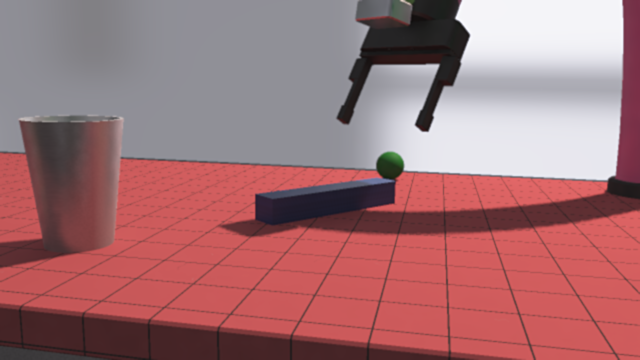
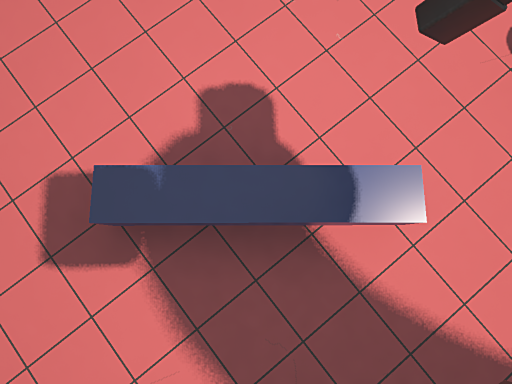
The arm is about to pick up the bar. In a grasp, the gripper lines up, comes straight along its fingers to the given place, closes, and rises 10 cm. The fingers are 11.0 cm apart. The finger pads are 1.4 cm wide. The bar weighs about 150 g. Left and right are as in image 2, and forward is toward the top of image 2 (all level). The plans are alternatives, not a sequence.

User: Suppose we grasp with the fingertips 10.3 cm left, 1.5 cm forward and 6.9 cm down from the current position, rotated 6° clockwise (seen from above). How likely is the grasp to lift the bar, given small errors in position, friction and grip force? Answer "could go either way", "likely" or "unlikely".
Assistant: could go either way

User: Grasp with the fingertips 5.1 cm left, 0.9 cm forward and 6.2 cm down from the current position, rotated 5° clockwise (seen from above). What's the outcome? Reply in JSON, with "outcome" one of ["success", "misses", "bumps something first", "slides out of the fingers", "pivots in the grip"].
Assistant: {"outcome": "misses"}

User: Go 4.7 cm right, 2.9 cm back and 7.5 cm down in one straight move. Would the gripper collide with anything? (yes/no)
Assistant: no

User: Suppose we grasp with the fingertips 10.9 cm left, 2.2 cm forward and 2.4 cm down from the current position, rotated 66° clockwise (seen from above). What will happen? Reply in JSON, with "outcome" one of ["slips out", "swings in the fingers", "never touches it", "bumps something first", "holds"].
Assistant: {"outcome": "never touches it"}

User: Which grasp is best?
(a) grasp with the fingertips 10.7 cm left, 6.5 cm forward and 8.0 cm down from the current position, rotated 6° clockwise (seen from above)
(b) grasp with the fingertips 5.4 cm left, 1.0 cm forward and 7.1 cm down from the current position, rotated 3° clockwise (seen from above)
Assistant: (b)

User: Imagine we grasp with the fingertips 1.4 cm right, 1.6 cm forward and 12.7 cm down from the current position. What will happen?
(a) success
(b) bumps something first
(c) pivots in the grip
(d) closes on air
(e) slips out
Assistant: b

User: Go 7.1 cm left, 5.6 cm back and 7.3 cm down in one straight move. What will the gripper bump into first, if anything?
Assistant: The bar

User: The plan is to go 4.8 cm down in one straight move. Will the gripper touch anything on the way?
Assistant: No

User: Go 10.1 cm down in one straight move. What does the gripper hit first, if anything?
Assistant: The table
